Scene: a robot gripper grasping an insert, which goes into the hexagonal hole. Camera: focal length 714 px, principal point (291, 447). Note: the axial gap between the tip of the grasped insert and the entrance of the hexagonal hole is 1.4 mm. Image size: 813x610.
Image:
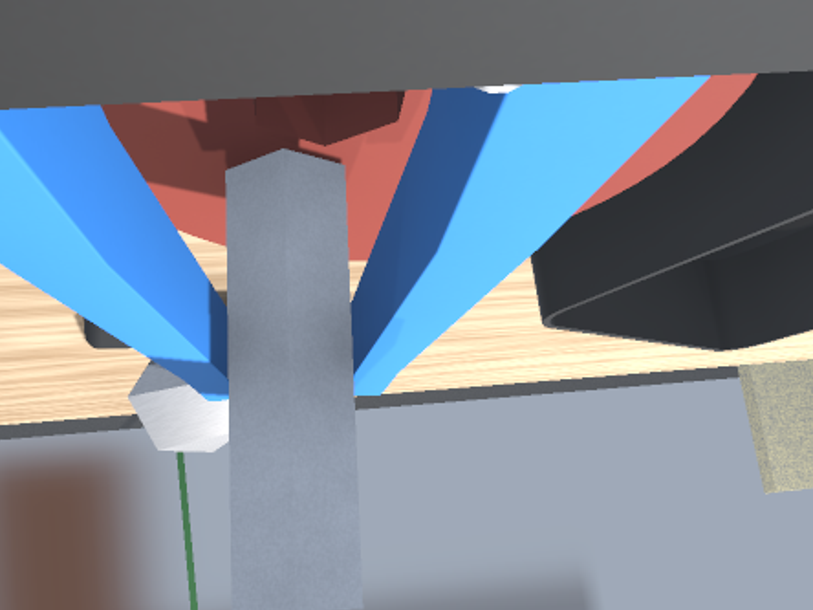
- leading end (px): (286, 185)
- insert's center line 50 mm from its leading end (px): (292, 394)
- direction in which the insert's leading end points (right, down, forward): [-0.03, -0.99, 0.15]
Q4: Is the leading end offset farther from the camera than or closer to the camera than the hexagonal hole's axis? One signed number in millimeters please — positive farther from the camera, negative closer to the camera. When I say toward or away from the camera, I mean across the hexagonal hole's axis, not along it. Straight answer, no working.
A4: 30
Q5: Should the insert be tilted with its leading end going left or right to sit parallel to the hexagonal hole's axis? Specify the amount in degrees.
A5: 0°
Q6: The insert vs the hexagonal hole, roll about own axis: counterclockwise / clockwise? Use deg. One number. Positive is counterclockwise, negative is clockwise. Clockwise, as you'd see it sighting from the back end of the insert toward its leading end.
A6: 2
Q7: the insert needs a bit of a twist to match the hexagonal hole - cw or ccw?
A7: cw
